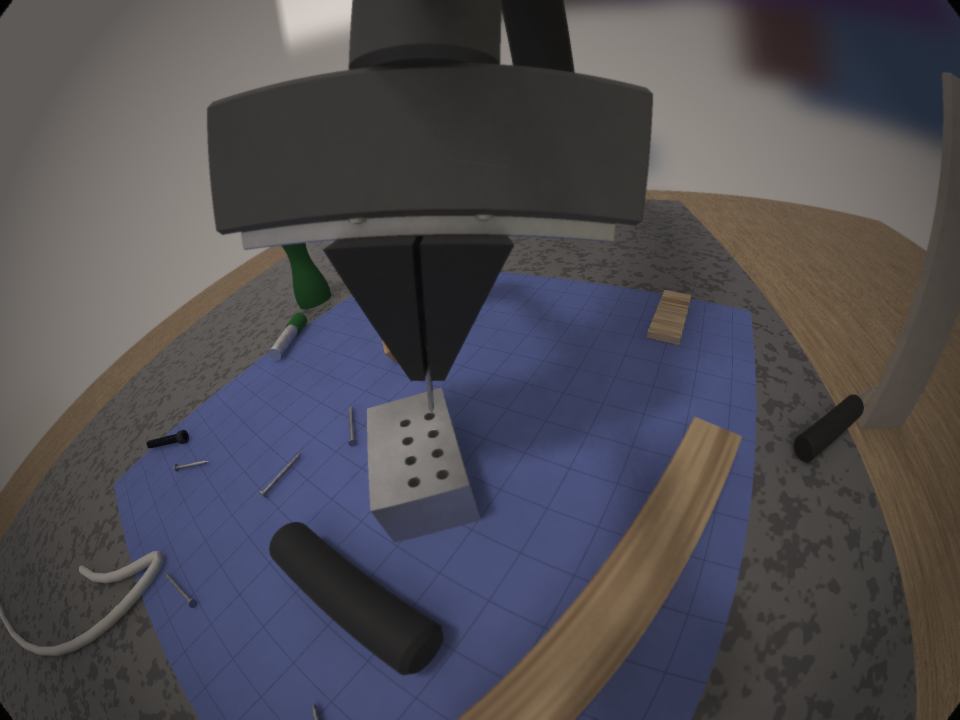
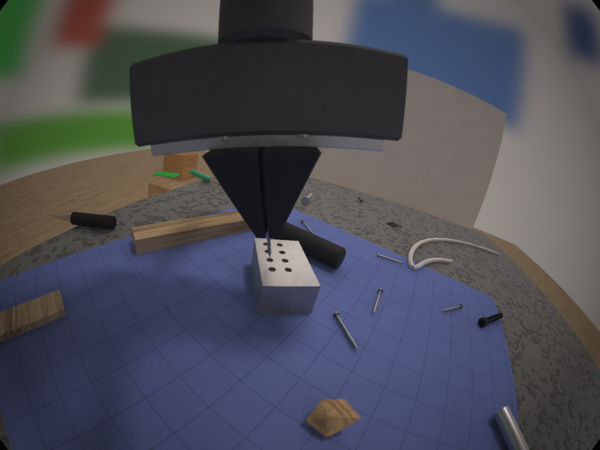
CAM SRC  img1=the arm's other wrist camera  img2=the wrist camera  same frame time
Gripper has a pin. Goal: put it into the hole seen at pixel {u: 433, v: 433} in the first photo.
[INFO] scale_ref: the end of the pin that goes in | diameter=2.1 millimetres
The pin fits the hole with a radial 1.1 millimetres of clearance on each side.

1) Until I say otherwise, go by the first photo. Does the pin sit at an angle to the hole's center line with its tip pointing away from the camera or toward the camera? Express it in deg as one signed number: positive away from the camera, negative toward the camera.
-2
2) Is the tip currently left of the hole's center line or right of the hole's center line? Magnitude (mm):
right, 1.9 mm
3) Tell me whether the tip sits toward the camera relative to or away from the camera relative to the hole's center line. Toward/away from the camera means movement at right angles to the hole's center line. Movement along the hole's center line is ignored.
away
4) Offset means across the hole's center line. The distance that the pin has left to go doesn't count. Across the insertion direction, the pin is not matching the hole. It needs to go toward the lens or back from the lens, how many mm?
Toward the lens, 4.9 mm.
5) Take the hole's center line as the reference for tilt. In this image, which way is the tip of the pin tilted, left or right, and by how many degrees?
Left, 12 degrees
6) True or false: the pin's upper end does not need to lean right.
true
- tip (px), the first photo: (431, 414)
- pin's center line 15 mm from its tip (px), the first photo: (429, 380)
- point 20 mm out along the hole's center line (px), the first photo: (419, 393)
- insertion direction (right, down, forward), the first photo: [0.16, 0.80, 0.58]
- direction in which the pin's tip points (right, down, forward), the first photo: [-0.02, 0.87, 0.49]
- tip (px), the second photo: (269, 257)
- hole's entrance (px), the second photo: (269, 259)
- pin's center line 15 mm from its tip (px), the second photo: (268, 236)
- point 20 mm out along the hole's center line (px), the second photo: (274, 232)
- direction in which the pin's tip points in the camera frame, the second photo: [-0.02, 0.87, 0.49]
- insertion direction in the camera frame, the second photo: [-0.21, 0.90, 0.39]
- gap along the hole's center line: 5.2 mm
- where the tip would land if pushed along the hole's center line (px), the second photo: (268, 264)
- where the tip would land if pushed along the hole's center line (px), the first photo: (434, 423)
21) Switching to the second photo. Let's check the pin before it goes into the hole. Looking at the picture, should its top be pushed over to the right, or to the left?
Right
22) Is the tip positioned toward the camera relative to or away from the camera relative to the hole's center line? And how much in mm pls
toward, 5.2 mm
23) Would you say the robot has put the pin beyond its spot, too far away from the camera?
No
